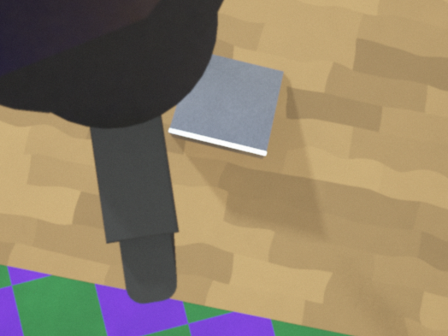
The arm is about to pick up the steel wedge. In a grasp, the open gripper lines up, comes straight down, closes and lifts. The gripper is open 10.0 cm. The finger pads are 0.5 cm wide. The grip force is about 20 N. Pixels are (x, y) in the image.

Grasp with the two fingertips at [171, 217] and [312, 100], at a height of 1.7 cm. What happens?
It slips out as the fingers close.
